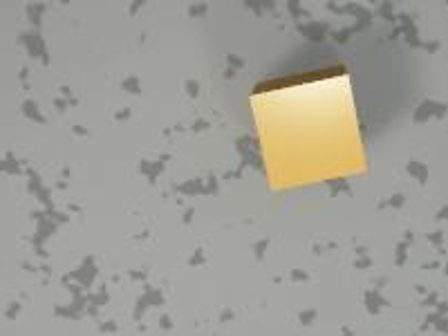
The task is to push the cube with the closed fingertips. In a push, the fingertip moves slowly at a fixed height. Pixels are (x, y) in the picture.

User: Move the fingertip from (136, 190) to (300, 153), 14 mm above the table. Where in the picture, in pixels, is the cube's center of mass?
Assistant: (309, 125)

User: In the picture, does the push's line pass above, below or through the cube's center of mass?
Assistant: Below it

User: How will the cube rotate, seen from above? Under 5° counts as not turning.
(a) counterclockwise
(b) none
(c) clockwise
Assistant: a
